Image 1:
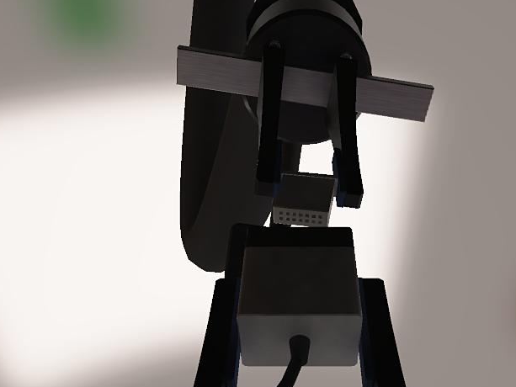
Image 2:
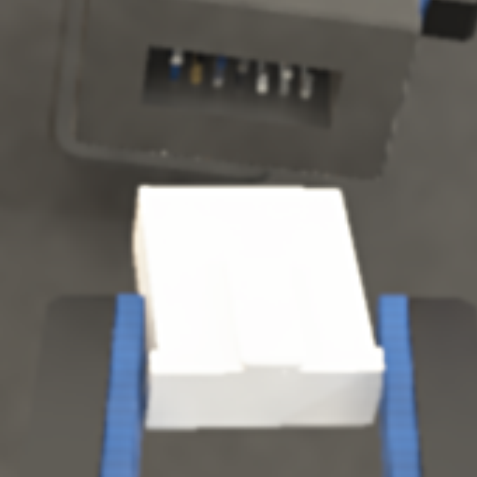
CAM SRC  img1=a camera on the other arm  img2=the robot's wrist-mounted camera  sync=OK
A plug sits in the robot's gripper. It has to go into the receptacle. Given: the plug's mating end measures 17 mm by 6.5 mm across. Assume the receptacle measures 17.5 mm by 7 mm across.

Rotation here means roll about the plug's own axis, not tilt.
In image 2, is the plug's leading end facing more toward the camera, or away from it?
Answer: away
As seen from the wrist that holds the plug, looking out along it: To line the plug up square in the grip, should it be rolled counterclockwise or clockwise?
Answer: counterclockwise
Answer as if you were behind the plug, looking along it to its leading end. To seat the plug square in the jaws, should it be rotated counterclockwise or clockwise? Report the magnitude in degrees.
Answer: 8 degrees counterclockwise
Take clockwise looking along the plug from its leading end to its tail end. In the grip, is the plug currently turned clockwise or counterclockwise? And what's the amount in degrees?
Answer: 8 degrees counterclockwise
